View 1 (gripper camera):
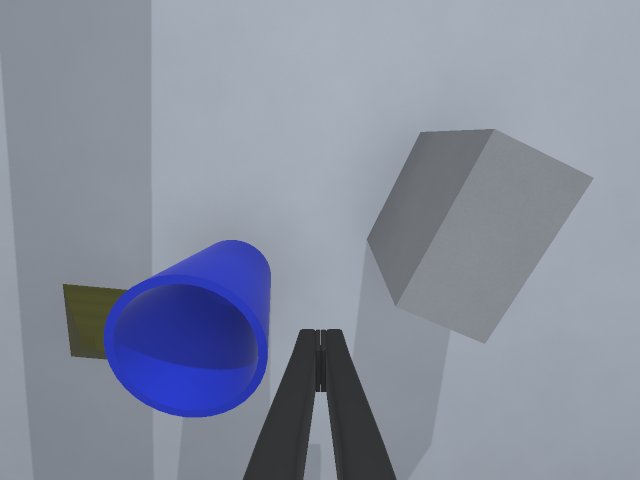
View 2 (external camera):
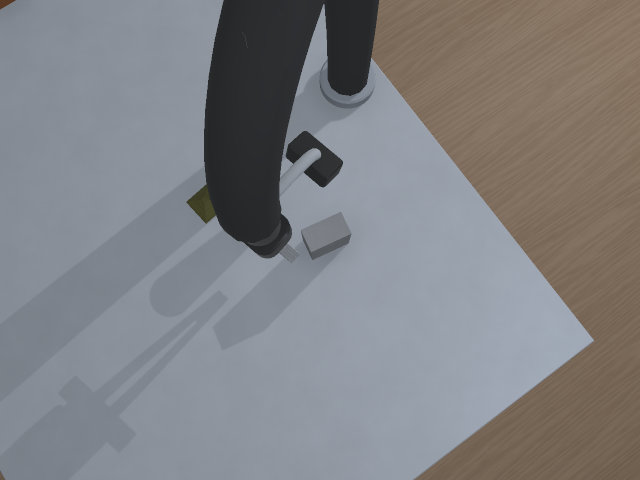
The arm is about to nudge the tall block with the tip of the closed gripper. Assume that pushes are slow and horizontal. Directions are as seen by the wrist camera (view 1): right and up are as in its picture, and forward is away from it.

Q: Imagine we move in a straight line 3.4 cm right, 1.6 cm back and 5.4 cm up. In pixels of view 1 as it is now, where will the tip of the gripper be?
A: (407, 225)

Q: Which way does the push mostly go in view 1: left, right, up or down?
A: up

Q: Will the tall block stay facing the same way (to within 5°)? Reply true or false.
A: false
